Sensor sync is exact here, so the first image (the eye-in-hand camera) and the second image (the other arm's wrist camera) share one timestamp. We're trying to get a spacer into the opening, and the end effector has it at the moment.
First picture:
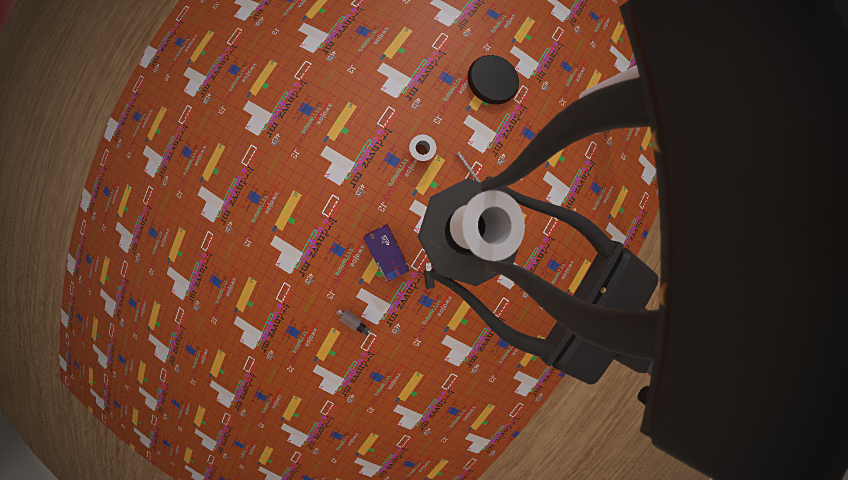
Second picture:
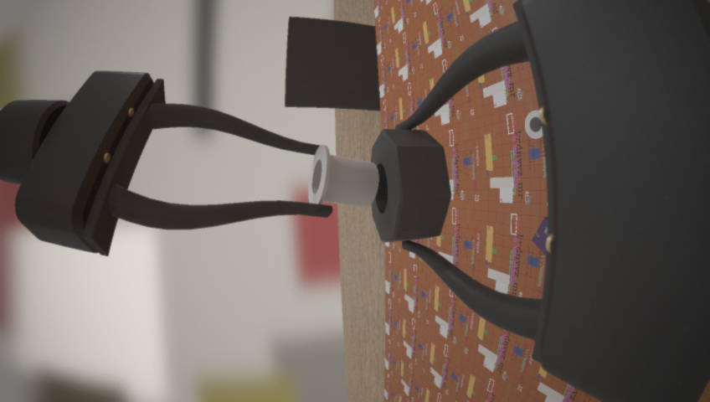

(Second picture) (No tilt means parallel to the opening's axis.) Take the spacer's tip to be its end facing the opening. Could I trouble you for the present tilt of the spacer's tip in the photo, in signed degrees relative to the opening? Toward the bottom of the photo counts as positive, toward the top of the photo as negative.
+10°

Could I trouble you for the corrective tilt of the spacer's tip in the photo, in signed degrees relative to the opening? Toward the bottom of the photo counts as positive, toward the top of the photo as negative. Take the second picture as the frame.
-10°

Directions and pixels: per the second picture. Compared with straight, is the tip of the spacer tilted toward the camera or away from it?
The tip is tilted 13° away from the camera.

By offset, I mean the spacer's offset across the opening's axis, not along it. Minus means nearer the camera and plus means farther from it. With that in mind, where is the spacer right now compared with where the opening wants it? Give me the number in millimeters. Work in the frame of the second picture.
+1.4 mm

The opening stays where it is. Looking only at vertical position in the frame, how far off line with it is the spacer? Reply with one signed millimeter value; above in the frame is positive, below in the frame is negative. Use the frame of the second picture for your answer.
+2.7 mm

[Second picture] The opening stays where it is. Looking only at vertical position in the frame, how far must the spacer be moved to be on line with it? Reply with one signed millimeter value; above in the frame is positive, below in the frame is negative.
-2.7 mm

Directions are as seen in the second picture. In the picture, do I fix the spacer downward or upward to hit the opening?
Fix it downward in the picture.
